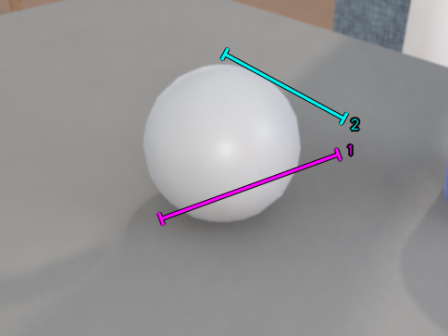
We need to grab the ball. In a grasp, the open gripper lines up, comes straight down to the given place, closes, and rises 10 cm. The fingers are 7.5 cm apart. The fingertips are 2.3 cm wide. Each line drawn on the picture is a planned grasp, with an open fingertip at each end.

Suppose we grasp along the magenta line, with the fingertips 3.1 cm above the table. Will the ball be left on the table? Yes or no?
Yes
